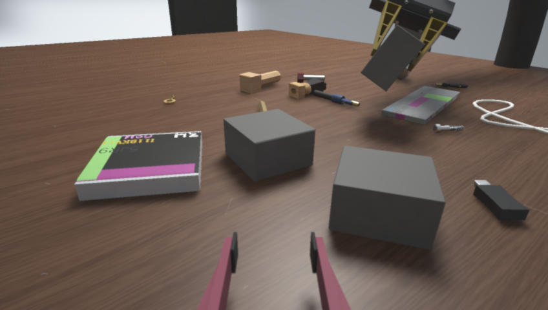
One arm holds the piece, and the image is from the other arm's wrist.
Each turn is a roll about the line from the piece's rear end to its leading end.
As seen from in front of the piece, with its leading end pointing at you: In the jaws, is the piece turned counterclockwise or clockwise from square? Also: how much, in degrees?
clockwise, 13°
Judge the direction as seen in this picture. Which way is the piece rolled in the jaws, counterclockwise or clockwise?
clockwise
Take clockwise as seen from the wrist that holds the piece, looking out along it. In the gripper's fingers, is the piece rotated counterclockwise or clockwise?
counterclockwise
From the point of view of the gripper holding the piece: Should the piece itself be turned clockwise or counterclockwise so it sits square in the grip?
clockwise
